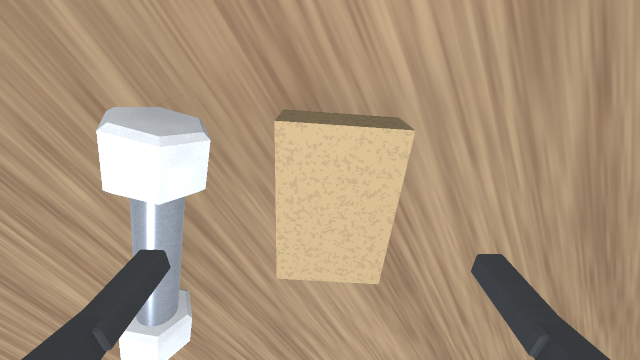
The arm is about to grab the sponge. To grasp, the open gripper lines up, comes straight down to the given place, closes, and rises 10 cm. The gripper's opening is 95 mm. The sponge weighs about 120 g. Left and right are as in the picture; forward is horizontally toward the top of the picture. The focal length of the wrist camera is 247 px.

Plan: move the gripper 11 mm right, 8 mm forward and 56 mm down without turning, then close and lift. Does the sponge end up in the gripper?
Yes.

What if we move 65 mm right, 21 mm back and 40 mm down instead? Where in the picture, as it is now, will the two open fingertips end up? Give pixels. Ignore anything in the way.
(355, 233) and (548, 235)

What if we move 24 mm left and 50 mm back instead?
(144, 352) and (379, 355)

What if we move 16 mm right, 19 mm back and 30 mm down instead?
(251, 242) and (459, 245)

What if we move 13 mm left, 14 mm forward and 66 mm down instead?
(206, 147) and (386, 149)

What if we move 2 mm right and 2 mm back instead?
(177, 262) and (478, 266)
